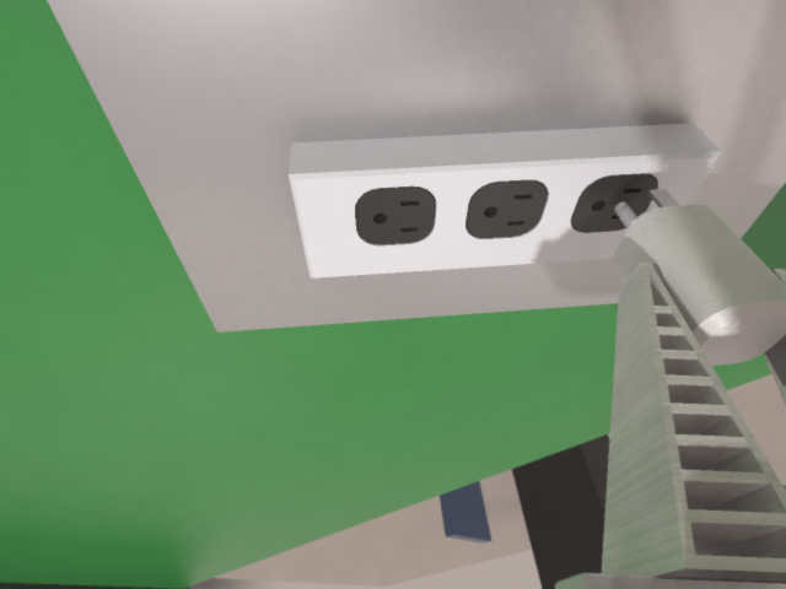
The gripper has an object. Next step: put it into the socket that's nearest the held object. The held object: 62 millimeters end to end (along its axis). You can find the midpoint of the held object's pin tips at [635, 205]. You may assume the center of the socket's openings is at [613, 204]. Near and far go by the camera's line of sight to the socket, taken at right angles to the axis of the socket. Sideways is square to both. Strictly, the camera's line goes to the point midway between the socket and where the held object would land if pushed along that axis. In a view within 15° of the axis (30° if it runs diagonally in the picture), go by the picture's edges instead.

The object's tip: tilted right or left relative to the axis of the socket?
Left

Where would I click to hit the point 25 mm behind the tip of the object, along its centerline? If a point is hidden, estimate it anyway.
[670, 251]

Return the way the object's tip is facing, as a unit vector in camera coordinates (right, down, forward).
[-0.12, -0.74, 0.66]

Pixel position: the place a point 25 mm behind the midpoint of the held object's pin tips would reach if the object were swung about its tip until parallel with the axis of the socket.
[667, 253]

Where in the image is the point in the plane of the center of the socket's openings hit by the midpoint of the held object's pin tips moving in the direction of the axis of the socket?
[627, 194]

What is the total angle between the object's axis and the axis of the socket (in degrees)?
2
